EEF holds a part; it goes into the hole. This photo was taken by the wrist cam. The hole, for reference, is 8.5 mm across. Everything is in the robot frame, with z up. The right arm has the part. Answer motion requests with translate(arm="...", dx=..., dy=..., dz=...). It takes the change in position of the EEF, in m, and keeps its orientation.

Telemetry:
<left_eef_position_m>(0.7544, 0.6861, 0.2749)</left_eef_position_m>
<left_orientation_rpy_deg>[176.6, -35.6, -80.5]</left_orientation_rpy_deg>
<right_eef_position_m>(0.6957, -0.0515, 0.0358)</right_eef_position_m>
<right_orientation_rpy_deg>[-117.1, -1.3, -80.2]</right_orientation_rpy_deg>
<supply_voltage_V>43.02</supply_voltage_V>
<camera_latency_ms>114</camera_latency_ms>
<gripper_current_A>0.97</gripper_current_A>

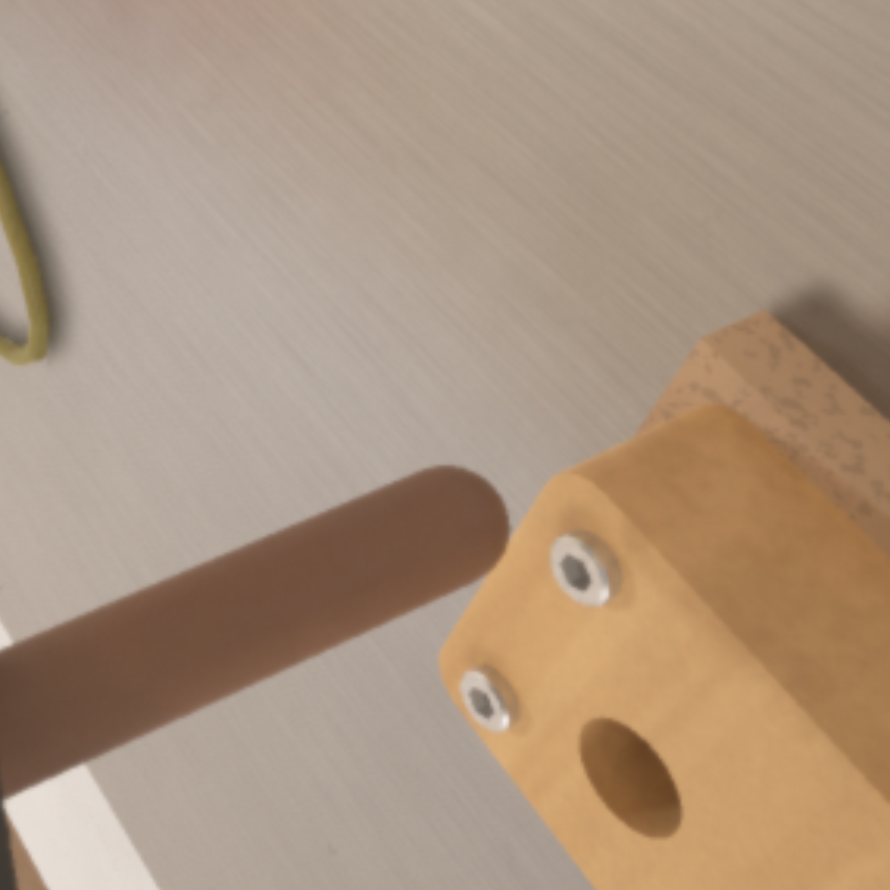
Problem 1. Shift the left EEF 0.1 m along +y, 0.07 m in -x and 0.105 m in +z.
translate(arm="left", dx=-0.0700, dy=0.1000, dz=0.1050)

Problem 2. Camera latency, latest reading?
114 ms

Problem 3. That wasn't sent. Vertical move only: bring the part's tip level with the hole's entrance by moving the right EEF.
translate(arm="right", dx=0.0000, dy=0.0000, dz=-0.0065)
